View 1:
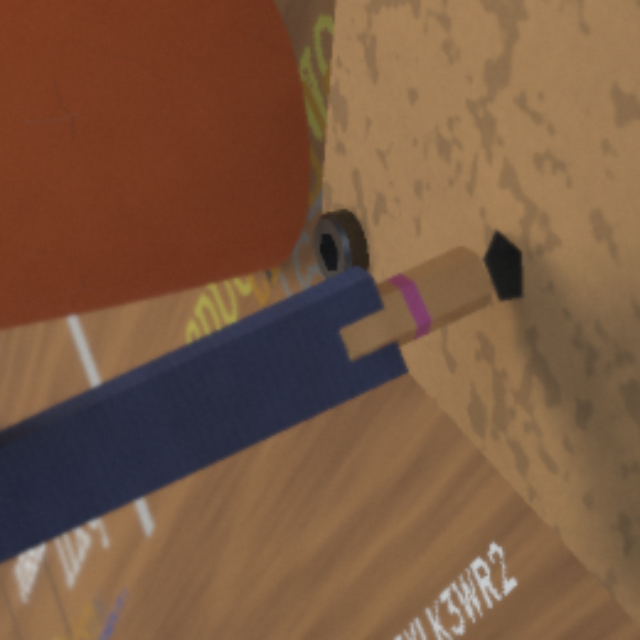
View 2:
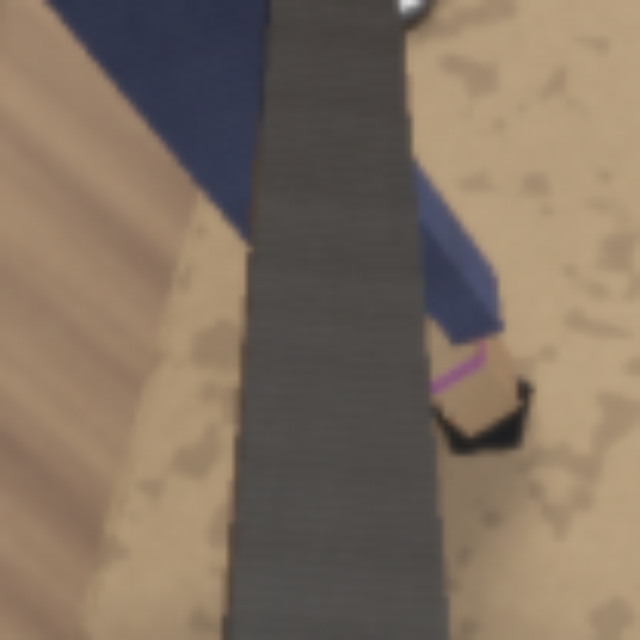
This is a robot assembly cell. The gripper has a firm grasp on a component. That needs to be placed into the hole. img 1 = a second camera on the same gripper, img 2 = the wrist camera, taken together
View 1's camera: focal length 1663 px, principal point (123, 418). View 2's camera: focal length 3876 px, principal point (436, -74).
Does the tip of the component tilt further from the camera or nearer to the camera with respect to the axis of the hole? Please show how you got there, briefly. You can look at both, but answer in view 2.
Tip at (479, 393)
30 mm back along its center line: (194, 24)
If it were straight, that would be at (423, 98)
The difference has a component of 133.5 px further from the camera
At about 25.55 px/mm, that's 133.5 / 25.55 = 5.2 mm
Its rear end leans asin(5.2 / 30) = 10° that way, so its tip points nearer to the camera
Answer: nearer
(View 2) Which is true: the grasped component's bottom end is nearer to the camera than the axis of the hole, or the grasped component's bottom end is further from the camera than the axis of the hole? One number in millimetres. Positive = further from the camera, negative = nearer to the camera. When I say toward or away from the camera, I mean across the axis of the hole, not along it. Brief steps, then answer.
View 2: tip at (479, 393), hole at (482, 408)
View 1: tip at (478, 274), hole at (504, 267)
Let g be the gap along the axis, d the offset away from view 2's camera, and s the offset to the right in view 2
s ≈ 0.0 mm
In view 2 it looks 0.7 mm out along the axis: 0.34 g + 0.94 d = 0.7
In view 1 it looks 1.5 mm out along the axis: 0.86 g + 0.49 d - 0.12 s = 1.5
Solving: g = 1.7 mm, d = 0.1 mm
Answer: +0.1
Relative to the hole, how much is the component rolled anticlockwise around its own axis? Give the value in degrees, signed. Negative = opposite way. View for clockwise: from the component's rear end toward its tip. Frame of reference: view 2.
+22
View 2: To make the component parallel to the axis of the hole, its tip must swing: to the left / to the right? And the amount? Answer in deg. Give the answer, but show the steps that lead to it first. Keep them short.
Tip at (479, 393)
30 mm back along its center line: (194, 24)
If it were straight, that would be at (423, 98)
The difference has a component of 214.5 px to the left
At about 28.3 px/mm, that's 214.5 / 28.3 = 7.6 mm
Its rear end leans asin(7.6 / 30) = 15° that way, so its tip points to the right
Answer: left, 15 deg
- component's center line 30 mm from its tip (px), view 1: (23, 486)
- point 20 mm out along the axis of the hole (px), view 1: (199, 339)
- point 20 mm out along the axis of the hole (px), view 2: (448, 228)
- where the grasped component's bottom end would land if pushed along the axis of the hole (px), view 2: (481, 407)
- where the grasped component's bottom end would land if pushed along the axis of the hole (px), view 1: (503, 268)
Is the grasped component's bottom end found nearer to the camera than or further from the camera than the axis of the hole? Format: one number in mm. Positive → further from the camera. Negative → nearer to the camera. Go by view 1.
+0.1
